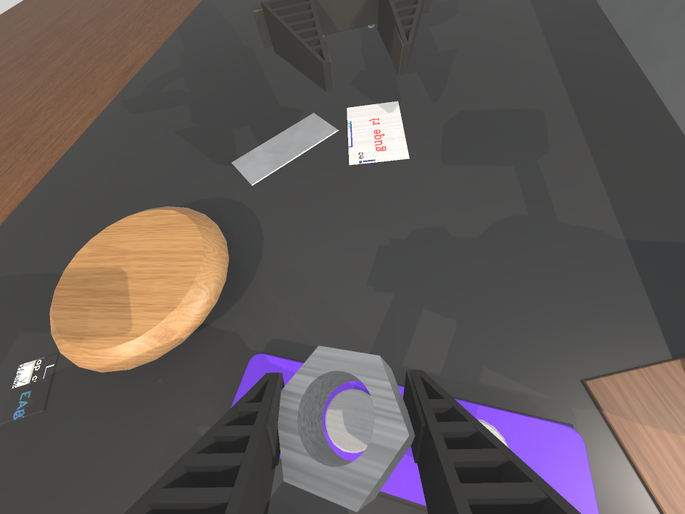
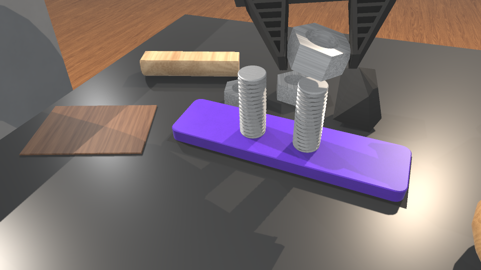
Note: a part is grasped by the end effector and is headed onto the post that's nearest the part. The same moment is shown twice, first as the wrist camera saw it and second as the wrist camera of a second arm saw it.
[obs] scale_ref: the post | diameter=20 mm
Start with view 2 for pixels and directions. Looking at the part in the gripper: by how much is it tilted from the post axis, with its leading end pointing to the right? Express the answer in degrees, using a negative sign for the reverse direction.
-14
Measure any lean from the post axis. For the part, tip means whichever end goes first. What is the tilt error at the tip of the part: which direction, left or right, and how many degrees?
Left, 14°
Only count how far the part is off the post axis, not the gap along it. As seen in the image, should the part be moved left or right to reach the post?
Right
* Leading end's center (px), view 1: (354, 418)
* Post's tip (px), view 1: (352, 419)
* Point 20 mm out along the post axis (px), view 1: (347, 416)
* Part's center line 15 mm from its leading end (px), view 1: (337, 415)
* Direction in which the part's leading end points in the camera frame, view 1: [0.34, 0.53, 0.78]
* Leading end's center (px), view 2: (312, 63)
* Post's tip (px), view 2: (313, 84)
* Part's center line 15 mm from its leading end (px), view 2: (321, 41)
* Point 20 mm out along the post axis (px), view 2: (316, 55)
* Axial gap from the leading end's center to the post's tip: 14.7 mm
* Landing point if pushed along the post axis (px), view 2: (310, 84)
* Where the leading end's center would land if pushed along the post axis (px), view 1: (356, 420)
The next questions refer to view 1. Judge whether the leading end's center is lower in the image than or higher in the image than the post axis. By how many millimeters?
Lower, 0.3 mm
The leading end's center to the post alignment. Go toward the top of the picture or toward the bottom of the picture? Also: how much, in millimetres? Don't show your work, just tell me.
Up, 0.3 mm
